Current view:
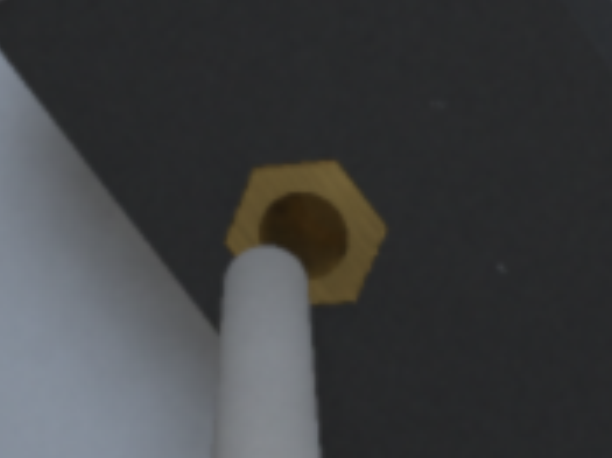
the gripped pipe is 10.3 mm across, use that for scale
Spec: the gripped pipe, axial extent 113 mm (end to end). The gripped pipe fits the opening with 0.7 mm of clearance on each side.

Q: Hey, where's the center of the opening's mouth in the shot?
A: (303, 236)

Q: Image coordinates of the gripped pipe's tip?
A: (265, 286)

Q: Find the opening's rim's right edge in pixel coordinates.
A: (348, 239)

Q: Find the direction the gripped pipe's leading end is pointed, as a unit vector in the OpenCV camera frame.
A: [0.00, -0.33, 0.95]

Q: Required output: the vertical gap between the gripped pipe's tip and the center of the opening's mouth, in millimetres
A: 10.5

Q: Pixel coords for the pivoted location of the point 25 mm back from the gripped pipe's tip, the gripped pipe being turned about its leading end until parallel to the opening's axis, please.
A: (213, 350)

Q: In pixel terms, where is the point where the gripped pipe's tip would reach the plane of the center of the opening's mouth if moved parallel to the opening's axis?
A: (284, 263)

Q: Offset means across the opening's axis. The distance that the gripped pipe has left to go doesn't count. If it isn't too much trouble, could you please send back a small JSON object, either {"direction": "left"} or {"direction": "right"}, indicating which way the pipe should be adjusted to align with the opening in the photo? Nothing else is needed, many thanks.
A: {"direction": "right"}

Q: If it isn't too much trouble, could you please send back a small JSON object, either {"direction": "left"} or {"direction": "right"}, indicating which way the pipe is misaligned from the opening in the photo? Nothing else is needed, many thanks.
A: {"direction": "left"}

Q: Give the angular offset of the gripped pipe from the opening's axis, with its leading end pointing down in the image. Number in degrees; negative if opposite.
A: 0

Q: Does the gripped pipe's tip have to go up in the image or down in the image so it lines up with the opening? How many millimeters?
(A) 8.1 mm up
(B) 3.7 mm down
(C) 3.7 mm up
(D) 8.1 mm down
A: C

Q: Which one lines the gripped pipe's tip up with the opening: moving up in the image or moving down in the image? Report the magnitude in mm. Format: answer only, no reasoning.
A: 3.7 mm up

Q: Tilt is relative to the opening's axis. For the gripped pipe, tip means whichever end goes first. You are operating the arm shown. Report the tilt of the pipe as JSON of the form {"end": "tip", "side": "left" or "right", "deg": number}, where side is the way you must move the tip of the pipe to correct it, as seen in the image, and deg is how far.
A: {"end": "tip", "side": "right", "deg": 13}

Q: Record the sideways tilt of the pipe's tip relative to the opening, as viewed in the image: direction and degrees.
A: Left, 13°
